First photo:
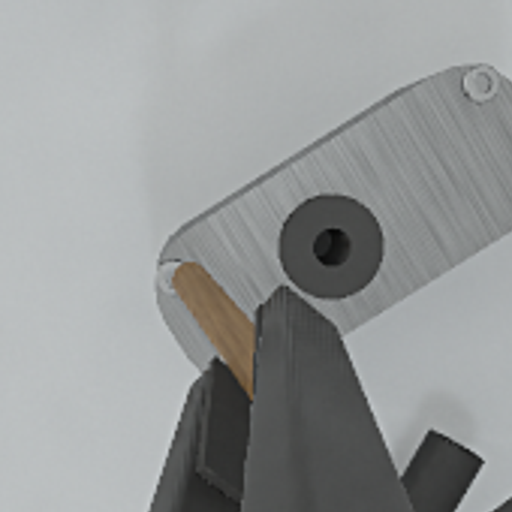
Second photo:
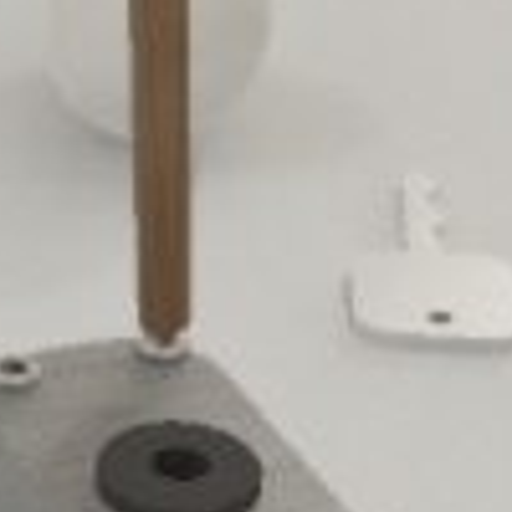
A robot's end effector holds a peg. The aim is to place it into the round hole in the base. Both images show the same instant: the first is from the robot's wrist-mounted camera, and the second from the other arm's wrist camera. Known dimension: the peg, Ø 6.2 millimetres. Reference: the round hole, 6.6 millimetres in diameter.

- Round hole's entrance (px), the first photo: (332, 247)
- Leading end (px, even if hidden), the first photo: (189, 279)
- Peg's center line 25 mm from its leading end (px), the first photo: (215, 311)
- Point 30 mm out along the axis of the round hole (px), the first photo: (359, 257)
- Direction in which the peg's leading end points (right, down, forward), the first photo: [-0.19, -0.28, 0.94]
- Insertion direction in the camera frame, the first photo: [-0.06, -0.17, 0.98]
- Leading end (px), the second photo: (164, 324)
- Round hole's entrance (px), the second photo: (179, 463)
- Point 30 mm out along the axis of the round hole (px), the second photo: (218, 206)
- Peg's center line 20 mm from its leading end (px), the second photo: (161, 172)
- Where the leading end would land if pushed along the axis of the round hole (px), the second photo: (161, 345)
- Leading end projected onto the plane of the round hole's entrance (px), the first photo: (189, 278)
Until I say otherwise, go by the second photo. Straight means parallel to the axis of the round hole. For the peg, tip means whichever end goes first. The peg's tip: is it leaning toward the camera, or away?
away
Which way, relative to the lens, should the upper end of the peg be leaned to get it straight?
Away from the lens
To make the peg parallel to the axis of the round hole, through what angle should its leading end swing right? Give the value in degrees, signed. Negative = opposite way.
-7
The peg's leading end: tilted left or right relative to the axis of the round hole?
Right
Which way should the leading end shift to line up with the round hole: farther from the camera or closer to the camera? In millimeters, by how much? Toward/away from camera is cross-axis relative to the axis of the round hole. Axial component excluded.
24.5 mm closer
